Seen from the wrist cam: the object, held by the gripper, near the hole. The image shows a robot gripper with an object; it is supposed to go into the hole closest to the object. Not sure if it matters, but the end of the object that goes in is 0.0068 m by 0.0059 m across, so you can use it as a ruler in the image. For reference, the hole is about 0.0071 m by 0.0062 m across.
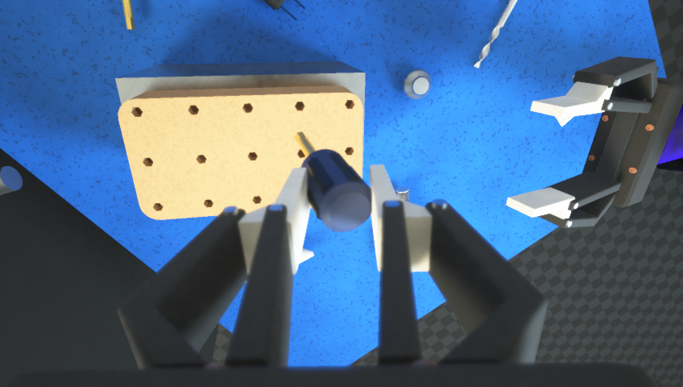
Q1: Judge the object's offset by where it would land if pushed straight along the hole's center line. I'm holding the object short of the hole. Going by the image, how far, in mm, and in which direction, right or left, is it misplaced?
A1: 3.1 mm, left
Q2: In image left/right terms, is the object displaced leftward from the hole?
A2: Yes
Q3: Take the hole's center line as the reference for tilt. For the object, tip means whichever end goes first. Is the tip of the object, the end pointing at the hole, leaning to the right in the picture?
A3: No
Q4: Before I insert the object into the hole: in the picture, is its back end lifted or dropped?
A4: Dropped
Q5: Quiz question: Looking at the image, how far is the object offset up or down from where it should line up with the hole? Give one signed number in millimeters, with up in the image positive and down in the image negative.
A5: -10.9 mm
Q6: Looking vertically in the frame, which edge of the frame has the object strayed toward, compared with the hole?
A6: The bottom edge
